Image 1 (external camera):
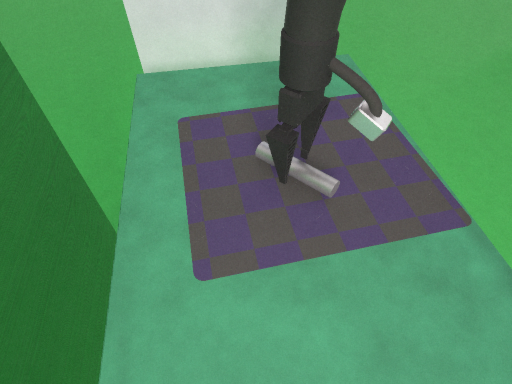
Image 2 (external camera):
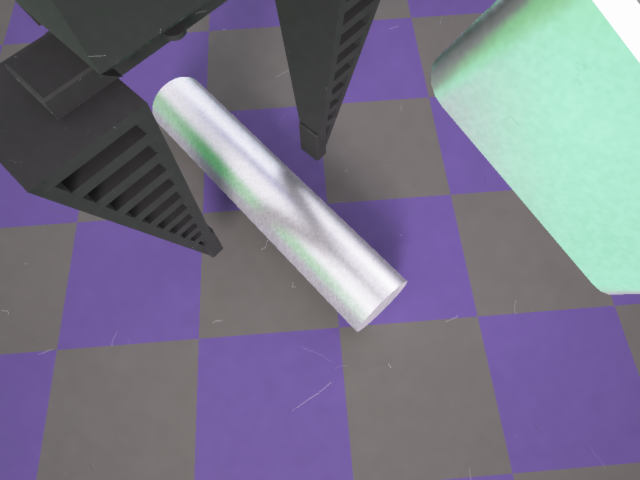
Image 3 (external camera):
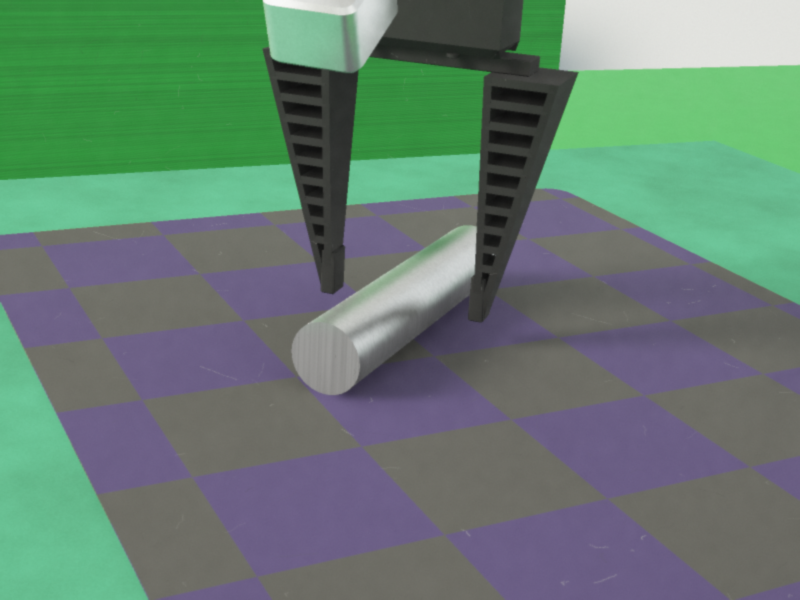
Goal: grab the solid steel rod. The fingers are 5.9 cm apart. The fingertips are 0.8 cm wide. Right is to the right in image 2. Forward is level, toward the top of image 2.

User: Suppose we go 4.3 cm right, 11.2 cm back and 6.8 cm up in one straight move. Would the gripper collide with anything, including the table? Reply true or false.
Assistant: false
